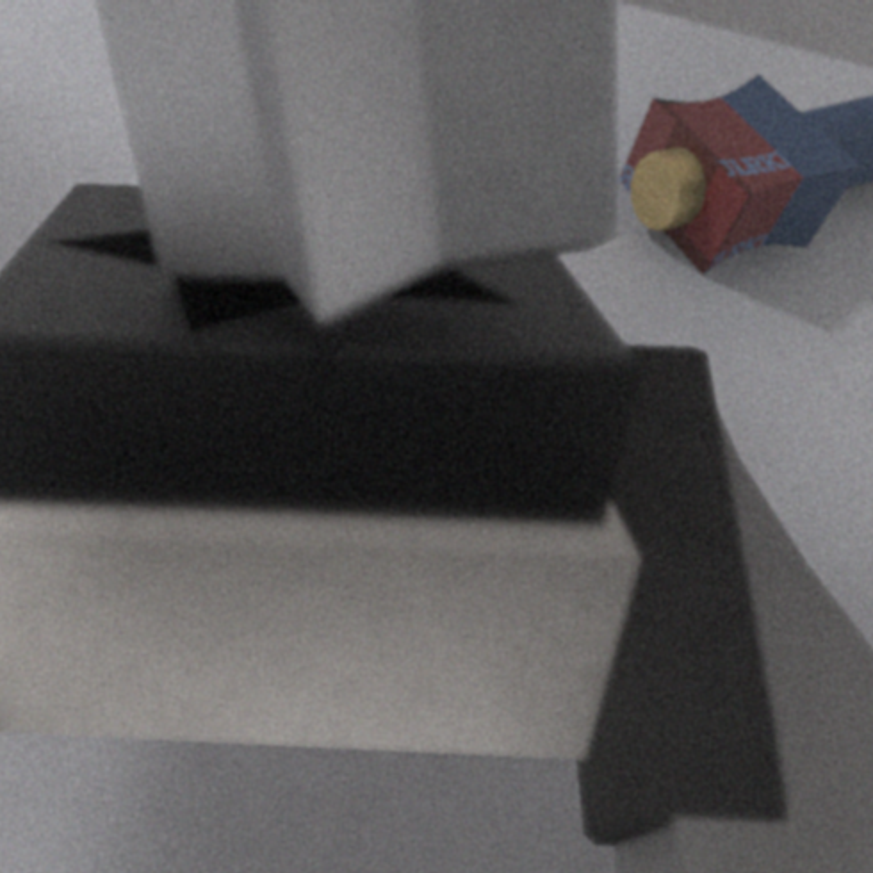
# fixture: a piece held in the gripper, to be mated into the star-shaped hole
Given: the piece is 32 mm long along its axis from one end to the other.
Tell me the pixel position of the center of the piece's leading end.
[386, 245]
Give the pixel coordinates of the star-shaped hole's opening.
[290, 249]
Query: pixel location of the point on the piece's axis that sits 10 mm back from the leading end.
[360, 31]
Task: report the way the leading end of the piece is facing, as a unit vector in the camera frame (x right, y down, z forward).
[0.19, 0.84, 0.50]
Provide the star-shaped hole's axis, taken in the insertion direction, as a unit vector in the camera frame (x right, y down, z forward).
[-0.02, 0.85, 0.52]
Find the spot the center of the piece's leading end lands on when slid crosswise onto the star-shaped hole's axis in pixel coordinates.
[292, 209]
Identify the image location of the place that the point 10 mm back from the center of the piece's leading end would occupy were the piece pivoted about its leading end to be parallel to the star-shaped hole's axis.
[406, 27]
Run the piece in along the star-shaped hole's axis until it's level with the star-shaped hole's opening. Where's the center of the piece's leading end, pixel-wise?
[382, 289]
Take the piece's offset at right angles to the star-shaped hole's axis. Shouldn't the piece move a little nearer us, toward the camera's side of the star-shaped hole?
No
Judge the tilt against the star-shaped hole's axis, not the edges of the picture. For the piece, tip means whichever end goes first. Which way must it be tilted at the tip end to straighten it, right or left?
left
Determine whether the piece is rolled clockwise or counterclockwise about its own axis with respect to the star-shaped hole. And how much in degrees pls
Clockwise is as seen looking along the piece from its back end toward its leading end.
1° counterclockwise
